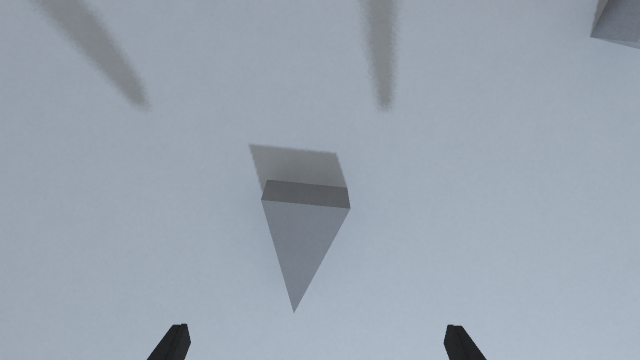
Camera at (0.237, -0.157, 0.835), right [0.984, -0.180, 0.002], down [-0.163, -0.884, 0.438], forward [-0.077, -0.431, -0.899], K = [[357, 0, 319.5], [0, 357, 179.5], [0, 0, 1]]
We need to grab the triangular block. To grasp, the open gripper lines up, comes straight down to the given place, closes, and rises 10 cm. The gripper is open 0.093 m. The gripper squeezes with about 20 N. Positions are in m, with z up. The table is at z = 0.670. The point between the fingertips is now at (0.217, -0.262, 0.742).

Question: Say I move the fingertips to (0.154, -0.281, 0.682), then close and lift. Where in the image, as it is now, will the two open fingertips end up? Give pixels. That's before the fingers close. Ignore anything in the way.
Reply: (126, 283) and (295, 283)

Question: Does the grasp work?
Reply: No.

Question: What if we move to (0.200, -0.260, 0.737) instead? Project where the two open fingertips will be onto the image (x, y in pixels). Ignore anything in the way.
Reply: (147, 322) and (393, 323)

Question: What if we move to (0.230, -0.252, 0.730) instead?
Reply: (224, 284) and (468, 285)
